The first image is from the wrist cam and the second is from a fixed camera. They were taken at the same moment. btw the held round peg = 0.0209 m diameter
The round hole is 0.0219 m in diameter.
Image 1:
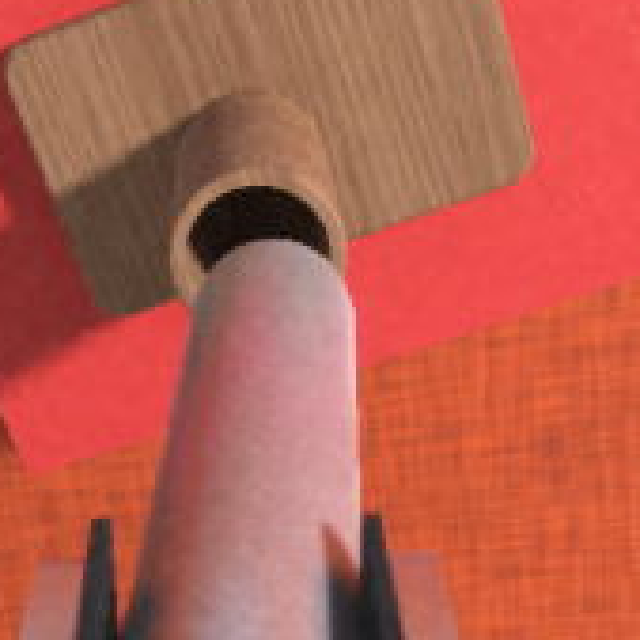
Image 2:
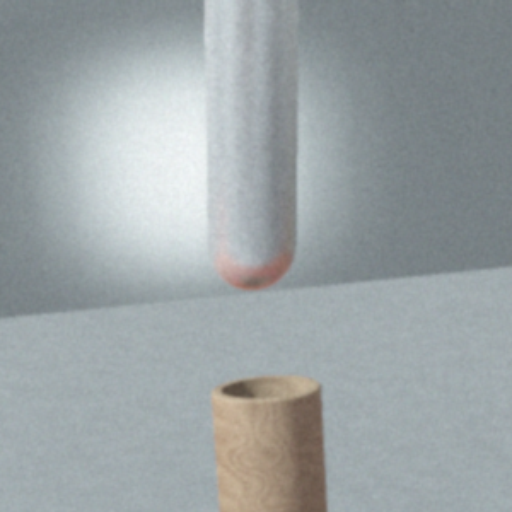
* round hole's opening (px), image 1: [257, 258]
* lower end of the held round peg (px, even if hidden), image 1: [275, 296]
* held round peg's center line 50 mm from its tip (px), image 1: [260, 453]
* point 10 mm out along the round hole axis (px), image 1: [258, 280]
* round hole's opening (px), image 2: [266, 387]
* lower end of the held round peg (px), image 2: [252, 289]
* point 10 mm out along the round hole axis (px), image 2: [263, 346]
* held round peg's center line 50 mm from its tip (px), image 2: [251, 69]
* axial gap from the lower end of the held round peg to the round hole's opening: 24.7 mm
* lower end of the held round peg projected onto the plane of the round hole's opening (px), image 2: [258, 390]
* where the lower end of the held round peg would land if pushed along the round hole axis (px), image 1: [270, 239]
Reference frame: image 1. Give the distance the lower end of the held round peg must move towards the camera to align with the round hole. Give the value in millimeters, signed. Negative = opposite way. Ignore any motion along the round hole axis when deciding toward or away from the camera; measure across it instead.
-2.7
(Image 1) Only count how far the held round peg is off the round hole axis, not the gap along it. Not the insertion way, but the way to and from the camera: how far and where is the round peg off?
2.7 mm too close to the camera
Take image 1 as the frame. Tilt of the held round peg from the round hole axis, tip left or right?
right
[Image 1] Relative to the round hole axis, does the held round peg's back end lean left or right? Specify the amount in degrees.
left, 3 degrees
